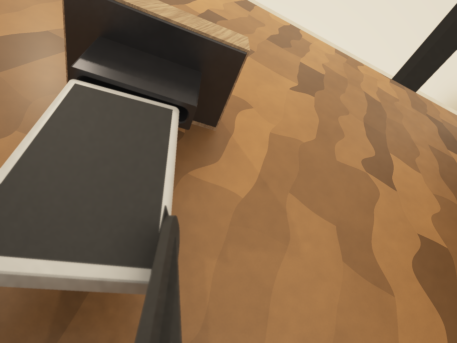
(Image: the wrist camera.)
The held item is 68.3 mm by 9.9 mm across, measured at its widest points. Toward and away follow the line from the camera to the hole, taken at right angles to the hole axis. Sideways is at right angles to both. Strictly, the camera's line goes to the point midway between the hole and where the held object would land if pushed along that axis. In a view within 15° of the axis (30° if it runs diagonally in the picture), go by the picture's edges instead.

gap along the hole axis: 2.7 mm
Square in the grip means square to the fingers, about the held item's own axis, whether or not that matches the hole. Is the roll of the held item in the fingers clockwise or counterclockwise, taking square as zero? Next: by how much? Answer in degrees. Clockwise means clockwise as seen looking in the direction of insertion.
clockwise, 21 degrees
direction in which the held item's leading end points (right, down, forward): [-0.09, -0.68, 0.73]
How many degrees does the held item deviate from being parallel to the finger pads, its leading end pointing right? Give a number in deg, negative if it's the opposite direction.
-5
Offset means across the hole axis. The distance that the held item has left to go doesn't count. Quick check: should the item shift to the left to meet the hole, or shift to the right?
It should shift to the right.
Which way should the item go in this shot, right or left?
It should go right.
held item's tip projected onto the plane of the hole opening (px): x=128, y=98
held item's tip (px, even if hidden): x=127, y=100
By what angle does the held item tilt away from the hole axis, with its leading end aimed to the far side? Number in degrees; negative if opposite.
5
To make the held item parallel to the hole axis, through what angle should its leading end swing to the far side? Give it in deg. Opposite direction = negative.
-5
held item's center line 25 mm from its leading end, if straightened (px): x=115, y=122
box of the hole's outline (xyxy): [77, 77, 187, 122]
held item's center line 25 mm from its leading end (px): x=119, y=120
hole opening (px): x=135, y=101
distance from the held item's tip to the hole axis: 4.8 mm
